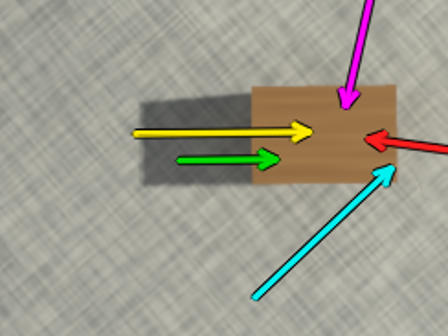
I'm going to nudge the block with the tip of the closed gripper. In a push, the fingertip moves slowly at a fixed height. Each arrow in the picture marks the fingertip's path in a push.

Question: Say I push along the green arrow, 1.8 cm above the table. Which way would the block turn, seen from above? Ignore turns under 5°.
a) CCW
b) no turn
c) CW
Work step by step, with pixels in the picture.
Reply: The push goes from (179, 160) to (275, 159).
In the picture, it goes mostly right.
The center of mass is at (321, 133).
The push's line passes below the center of mass.
Pushing right, below the center of mass, turns it counterclockwise.
Answer: a
